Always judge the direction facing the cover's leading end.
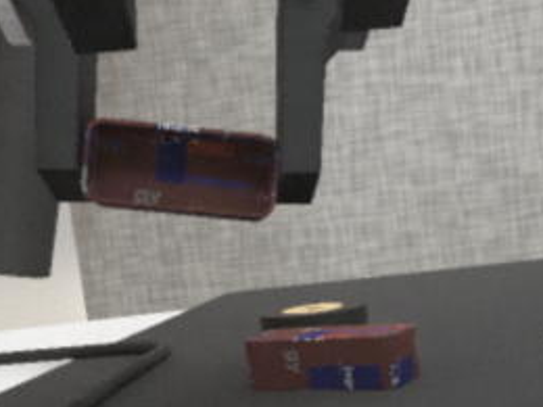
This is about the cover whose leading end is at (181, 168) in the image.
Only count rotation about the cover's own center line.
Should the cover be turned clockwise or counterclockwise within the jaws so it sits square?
Counterclockwise

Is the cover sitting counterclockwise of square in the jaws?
No
